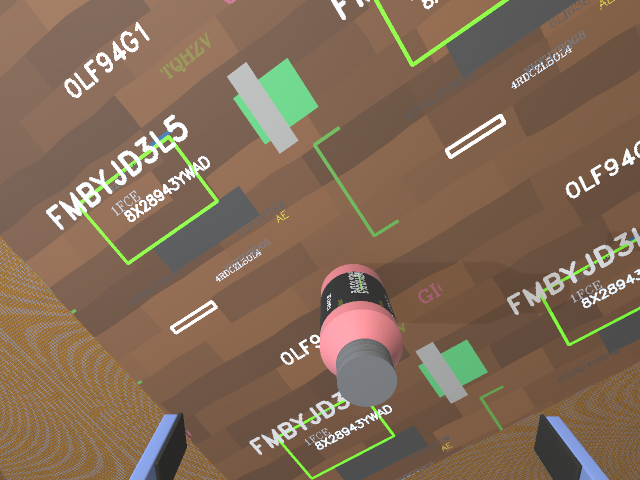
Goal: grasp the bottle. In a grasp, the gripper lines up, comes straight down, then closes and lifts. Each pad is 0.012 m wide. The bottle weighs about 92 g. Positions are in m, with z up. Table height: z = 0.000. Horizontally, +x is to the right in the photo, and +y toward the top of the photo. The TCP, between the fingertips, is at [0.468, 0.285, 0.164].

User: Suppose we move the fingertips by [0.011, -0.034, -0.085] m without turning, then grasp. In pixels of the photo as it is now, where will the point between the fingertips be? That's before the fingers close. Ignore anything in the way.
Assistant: [364, 361]

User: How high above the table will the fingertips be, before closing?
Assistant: 0.079 m

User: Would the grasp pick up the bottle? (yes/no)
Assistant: yes

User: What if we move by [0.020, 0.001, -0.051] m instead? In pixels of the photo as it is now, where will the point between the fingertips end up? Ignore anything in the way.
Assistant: [397, 334]

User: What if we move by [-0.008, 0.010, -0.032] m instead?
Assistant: [329, 339]

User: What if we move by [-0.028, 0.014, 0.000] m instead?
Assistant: [258, 386]

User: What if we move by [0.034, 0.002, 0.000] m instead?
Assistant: [481, 425]

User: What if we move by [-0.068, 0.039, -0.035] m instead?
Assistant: [154, 258]

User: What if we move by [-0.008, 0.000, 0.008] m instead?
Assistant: [333, 452]

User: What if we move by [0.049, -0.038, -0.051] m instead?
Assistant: [459, 413]

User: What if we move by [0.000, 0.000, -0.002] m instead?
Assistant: [359, 426]
